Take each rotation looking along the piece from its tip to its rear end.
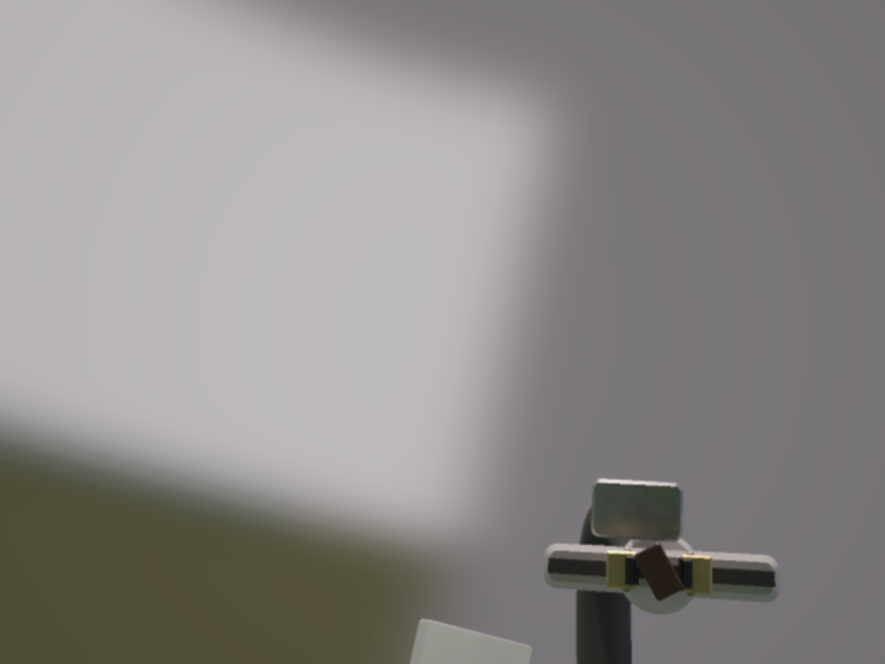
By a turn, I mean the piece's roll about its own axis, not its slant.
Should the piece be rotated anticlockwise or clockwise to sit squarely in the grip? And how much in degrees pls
clockwise, 29 degrees
